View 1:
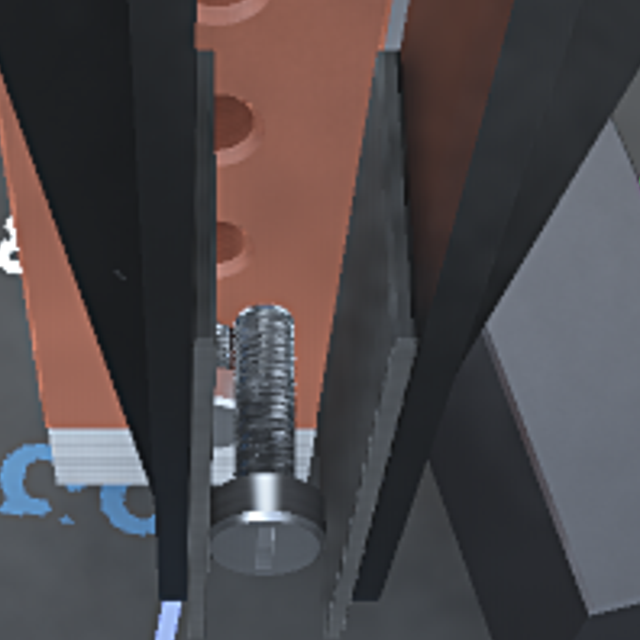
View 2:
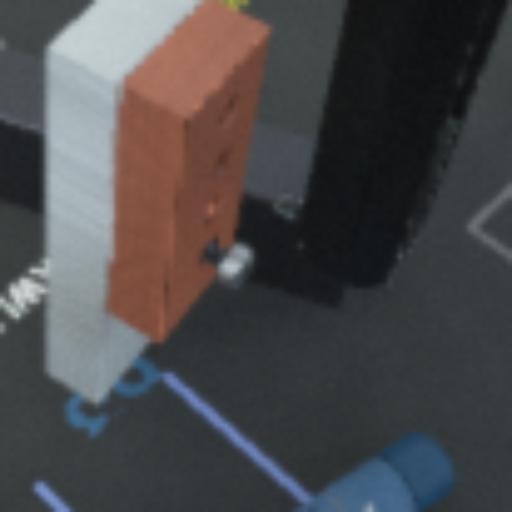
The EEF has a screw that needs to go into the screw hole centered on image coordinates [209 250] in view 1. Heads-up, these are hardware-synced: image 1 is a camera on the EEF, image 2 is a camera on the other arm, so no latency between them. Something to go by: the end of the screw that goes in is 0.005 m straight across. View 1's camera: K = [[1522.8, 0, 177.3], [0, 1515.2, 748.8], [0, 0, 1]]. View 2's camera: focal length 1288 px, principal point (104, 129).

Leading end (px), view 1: (264, 321)
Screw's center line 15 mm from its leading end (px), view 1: (264, 477)
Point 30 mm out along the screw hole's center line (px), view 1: (212, 552)
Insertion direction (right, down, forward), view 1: [0.00, -0.95, 0.32]
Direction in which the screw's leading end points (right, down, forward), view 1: [0.02, -0.93, 0.38]
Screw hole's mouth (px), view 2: (215, 208)
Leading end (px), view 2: (281, 201)
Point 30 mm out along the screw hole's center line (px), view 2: (340, 278)
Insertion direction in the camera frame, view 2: [-0.81, -0.45, 0.37]
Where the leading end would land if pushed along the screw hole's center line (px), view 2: (229, 173)
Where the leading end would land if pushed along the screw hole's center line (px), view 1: (261, 196)

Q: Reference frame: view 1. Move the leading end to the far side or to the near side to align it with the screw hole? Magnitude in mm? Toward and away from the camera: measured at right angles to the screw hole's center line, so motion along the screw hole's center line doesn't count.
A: Far side, 7.2 mm

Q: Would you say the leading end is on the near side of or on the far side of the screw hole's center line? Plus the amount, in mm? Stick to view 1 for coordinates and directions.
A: Near side, 7.2 mm

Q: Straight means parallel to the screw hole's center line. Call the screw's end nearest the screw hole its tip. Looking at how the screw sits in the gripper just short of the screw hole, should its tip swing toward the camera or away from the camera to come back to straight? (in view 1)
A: Its tip should swing 3.4° toward the camera.

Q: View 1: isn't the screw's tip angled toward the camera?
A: no
